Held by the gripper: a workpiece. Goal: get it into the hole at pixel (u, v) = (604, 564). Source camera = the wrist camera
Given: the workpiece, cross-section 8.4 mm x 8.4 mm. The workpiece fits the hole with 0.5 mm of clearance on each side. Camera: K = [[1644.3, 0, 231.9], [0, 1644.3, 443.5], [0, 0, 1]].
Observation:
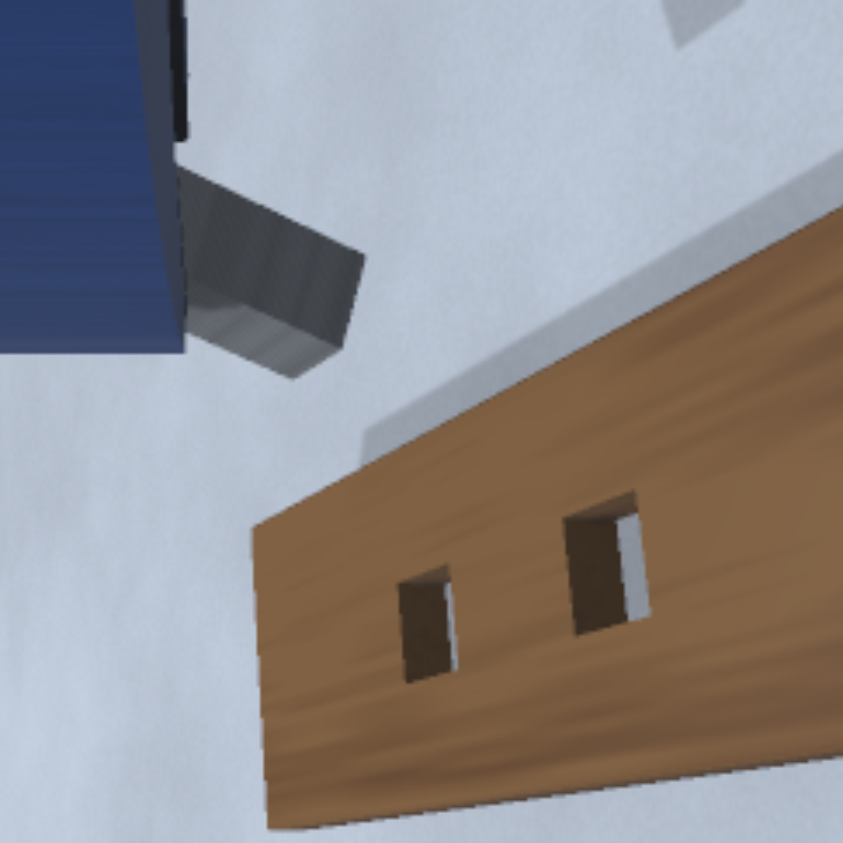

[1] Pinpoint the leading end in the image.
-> [329, 319]
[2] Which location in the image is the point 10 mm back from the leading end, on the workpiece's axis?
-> [218, 267]
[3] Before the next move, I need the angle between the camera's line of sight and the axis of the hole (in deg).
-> 54°
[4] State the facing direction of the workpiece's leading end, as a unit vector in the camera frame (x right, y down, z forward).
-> [0.88, 0.37, 0.31]
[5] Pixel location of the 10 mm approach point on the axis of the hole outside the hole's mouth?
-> [490, 560]
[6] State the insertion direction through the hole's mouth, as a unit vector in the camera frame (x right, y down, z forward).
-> [0.92, 0.06, 0.39]
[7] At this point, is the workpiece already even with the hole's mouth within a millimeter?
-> No
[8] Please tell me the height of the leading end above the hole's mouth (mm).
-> 17.1 mm
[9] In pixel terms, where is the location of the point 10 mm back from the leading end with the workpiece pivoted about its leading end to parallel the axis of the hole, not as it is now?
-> [213, 307]
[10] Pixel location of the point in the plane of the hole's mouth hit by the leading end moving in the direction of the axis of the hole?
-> [513, 337]
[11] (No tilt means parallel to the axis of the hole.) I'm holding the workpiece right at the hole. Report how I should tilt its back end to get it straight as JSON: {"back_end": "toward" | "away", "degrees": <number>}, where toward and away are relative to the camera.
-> {"back_end": "toward", "degrees": 5}
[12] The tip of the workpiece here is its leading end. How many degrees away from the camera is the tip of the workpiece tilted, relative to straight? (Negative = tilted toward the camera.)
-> -5°
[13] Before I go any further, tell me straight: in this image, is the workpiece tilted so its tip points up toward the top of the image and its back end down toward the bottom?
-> No
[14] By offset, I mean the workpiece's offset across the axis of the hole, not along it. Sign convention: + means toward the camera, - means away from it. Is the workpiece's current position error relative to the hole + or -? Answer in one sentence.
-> The error is -.
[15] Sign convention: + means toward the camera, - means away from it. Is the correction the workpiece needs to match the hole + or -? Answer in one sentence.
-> The correction is +.
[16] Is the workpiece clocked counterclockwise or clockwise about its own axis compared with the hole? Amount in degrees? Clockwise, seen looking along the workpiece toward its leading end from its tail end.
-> Clockwise, 1°
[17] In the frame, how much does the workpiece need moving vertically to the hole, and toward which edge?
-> 17.4 mm, toward the bottom edge
